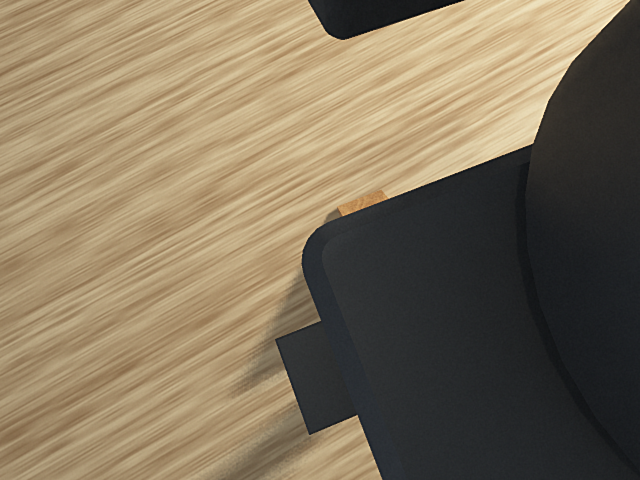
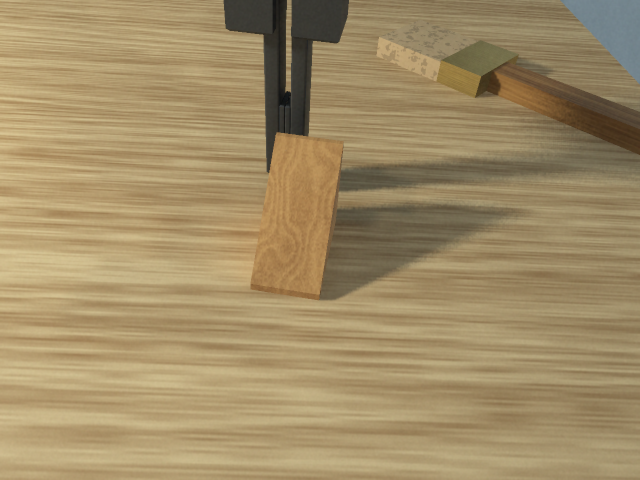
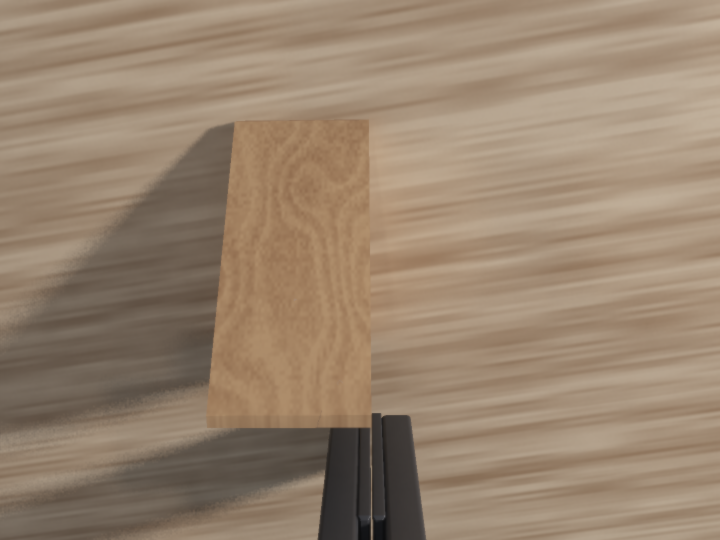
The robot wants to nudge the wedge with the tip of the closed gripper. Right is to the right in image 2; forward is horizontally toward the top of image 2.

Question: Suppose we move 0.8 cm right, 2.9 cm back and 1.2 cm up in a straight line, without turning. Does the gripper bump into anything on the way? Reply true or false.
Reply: true
